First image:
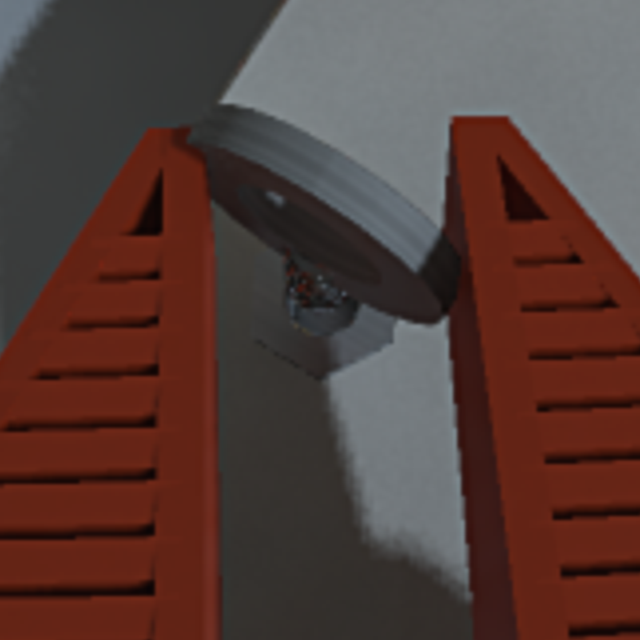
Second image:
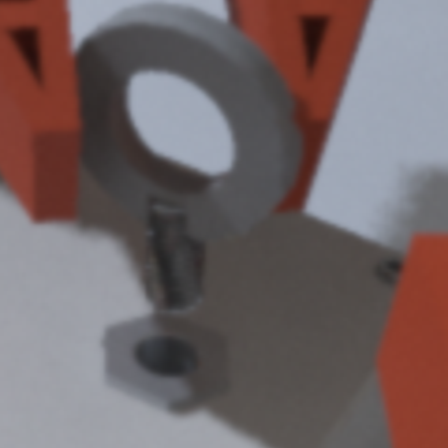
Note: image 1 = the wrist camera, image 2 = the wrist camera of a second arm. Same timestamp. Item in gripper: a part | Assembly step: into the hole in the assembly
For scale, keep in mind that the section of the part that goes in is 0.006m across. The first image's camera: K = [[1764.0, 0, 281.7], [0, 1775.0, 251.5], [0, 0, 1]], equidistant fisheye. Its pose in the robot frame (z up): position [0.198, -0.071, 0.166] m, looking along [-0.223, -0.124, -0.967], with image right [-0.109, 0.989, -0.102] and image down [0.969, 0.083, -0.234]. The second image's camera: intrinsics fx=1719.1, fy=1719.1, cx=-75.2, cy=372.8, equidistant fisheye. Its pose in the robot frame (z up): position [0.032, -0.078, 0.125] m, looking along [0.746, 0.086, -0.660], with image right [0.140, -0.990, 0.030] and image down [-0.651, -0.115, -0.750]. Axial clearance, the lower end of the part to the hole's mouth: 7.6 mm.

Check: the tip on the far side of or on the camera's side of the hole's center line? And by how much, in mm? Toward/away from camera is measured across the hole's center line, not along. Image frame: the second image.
far side, 0.1 mm
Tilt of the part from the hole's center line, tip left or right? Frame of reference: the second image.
right
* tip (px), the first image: [318, 279]
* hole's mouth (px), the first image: [323, 297]
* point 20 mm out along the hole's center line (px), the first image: [303, 243]
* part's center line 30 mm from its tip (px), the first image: [323, 179]
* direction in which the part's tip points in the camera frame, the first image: [0.01, 0.24, 0.97]
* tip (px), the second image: [174, 295]
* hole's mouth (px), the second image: [167, 354]
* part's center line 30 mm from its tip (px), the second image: [181, 34]
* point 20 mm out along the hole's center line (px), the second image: [192, 194]
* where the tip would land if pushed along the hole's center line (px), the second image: [164, 353]
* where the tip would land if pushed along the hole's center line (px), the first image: [325, 298]
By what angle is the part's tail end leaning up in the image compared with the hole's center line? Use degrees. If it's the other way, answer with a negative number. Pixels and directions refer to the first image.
+1
